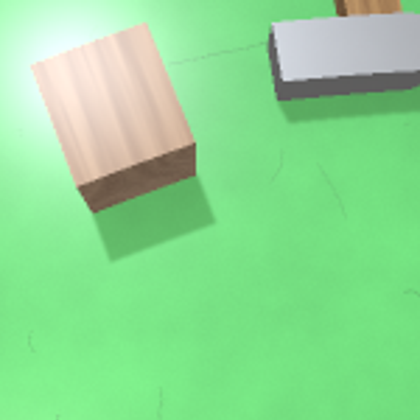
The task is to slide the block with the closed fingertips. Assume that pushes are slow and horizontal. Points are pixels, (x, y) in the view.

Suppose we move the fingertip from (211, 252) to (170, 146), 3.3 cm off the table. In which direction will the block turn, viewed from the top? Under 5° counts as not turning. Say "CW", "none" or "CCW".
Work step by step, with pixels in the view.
In the view, it goes mostly up.
The center of mass is at (117, 122). Projected to the push's height, it's at (114, 111).
The push's line passes right of the center of mass.
Pushing up, right of the center of mass, turns it counterclockwise.
Answer: CCW
